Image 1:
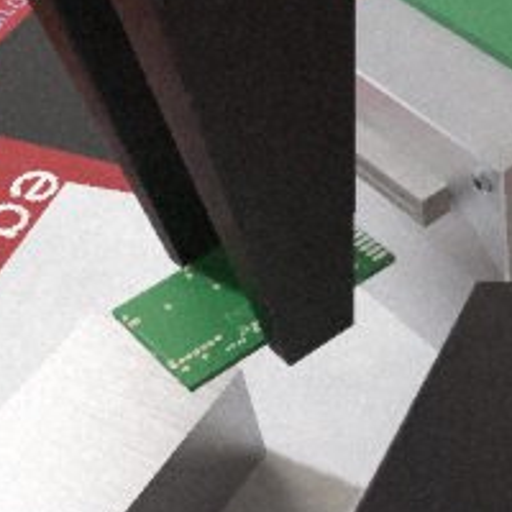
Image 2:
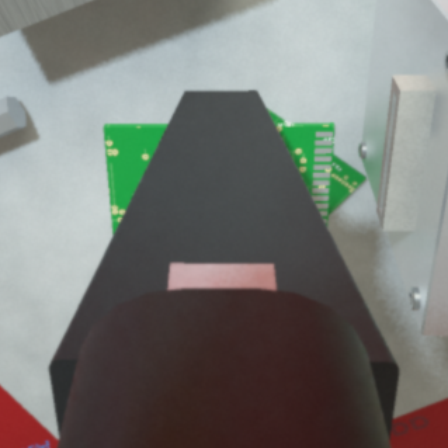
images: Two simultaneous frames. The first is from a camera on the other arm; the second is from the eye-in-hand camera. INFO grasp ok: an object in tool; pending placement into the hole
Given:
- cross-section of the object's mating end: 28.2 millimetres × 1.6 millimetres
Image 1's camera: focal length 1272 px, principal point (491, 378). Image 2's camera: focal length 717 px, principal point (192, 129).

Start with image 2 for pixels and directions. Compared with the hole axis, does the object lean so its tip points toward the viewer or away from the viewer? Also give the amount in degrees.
0°
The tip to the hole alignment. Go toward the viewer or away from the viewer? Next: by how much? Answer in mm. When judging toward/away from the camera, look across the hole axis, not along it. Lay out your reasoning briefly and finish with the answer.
Image 2: tip at (330, 181), hole at (387, 155)
Image 1: tip at (352, 225), hole at (371, 175)
Let g be the gap along the axis, d the offset away from image 2's camera, and s the offset downward in image 2
s ≈ 5.5 mm
In image 2 it looks 12.2 mm out along the axis: 0.97 g + 0.22 d = 12.2
In image 1 it looks 6.6 mm across the axis (down is positive): 0.97 d + 0.24 s = 6.6
Solving: g = 11.3 mm, d = 5.4 mm
So: Toward, 5.4 mm
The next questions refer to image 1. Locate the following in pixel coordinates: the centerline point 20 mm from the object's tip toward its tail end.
(274, 273)
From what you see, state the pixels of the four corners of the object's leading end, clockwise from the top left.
(311, 191), (395, 255), (396, 261), (312, 196)
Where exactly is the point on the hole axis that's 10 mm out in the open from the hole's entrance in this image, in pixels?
(334, 198)
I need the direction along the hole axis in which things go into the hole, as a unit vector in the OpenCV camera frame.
[0.74, -0.54, 0.40]
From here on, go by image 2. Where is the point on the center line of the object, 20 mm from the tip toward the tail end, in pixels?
(239, 181)
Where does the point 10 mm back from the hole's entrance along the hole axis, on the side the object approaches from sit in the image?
(340, 155)
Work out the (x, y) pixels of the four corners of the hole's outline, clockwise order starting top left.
(393, 91), (396, 96), (381, 215), (379, 208)
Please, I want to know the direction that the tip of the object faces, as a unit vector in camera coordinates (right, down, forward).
[1.00, -0.01, -0.04]
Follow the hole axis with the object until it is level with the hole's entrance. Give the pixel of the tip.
(382, 181)
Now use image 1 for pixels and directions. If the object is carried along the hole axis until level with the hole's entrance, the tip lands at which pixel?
(395, 199)
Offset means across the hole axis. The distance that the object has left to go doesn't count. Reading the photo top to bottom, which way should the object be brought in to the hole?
Toward the top
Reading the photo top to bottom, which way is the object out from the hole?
Toward the bottom
